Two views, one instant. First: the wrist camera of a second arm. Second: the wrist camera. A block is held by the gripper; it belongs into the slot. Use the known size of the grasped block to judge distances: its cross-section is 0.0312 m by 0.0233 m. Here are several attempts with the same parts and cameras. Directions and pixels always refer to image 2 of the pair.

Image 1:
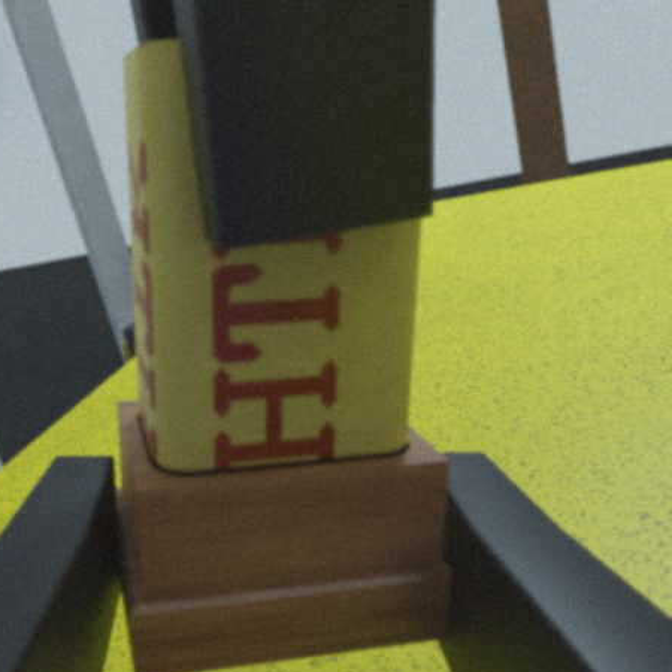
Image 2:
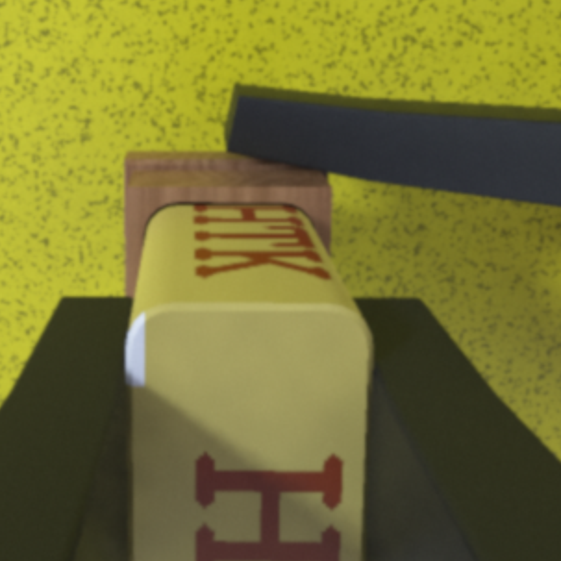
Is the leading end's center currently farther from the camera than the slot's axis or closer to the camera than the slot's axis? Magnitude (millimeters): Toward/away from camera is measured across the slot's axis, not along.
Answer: 0.0 mm
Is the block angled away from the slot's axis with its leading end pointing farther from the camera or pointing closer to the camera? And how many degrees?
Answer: 0.0°
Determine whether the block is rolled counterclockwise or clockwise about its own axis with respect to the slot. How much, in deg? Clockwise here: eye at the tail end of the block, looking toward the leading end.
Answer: 0.0°
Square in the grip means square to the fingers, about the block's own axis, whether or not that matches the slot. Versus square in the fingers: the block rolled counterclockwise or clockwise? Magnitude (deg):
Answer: 0.0°
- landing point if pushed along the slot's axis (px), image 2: (228, 312)

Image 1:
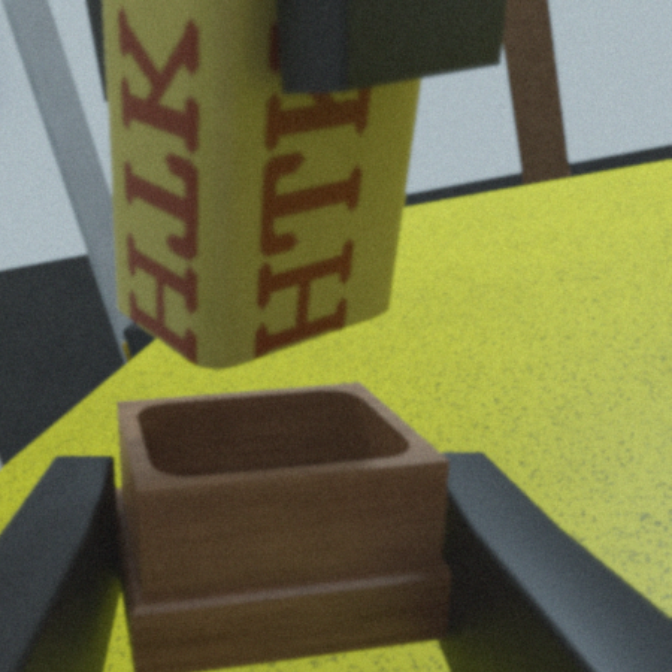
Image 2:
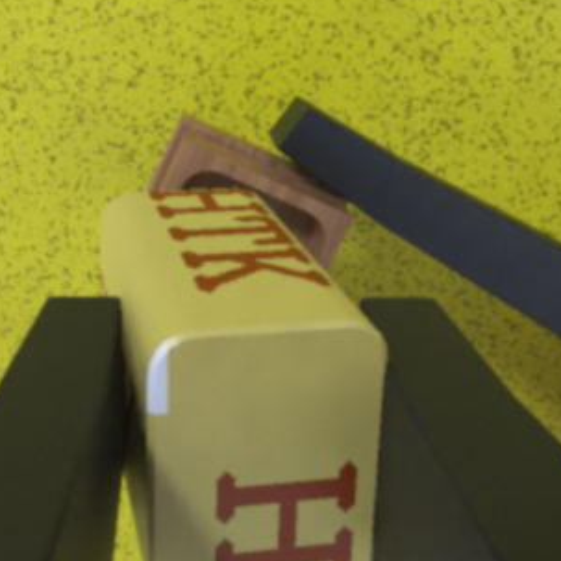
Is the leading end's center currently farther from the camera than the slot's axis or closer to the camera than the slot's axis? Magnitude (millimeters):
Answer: closer, 2.8 mm
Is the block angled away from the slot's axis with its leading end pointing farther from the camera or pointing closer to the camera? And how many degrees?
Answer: closer, 6.2°
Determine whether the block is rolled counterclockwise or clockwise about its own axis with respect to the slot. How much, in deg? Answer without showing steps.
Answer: counterclockwise, 24.4°
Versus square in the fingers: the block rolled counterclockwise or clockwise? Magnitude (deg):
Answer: clockwise, 0.5°
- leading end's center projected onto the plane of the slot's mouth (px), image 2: (183, 268)
